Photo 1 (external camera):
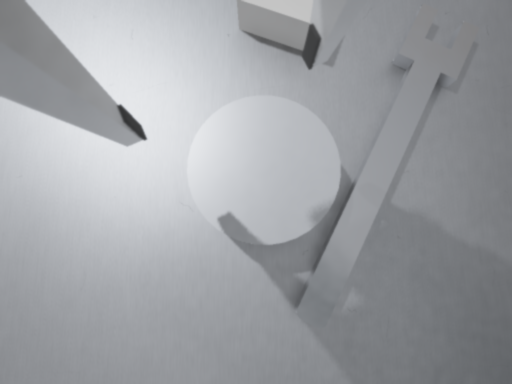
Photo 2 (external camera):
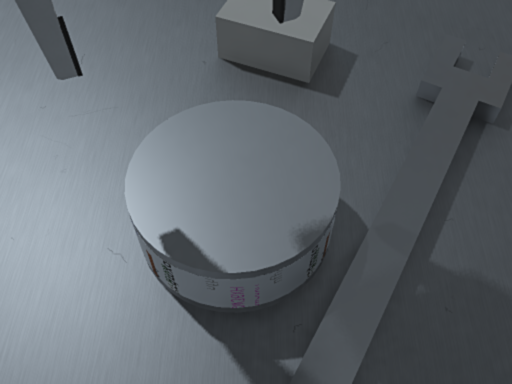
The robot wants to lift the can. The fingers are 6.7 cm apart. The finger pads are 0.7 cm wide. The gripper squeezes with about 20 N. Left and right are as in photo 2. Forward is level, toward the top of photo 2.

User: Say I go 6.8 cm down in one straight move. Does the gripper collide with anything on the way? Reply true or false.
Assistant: true
